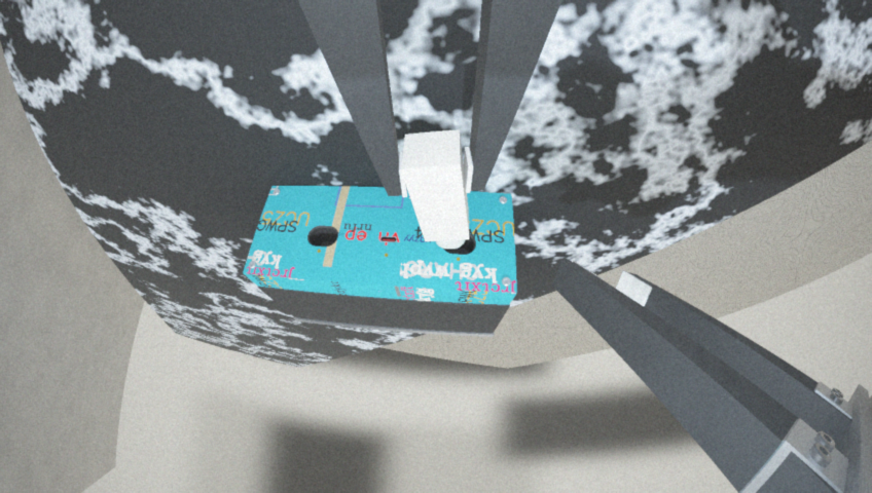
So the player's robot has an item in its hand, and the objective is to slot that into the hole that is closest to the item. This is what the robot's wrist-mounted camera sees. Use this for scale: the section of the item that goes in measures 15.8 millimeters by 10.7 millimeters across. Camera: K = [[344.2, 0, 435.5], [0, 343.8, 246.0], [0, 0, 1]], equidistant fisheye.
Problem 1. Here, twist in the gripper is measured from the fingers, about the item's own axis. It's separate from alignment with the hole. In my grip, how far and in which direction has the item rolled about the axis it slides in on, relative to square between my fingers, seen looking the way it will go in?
6° clockwise
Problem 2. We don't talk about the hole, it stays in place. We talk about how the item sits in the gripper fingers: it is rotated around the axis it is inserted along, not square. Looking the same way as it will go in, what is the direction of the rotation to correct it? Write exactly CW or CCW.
CCW
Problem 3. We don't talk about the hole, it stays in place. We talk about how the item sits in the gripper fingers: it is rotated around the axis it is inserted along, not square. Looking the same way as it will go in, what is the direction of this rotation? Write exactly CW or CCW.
CW
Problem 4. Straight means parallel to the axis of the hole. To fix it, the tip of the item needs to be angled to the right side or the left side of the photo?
It needs to be angled to the left side.
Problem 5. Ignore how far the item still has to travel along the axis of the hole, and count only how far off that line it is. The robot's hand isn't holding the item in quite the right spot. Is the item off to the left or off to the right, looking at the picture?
It's off to the left.
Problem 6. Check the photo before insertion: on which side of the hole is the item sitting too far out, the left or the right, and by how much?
The left, 4.3 mm
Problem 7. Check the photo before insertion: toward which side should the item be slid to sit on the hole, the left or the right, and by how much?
The right, 4.3 mm
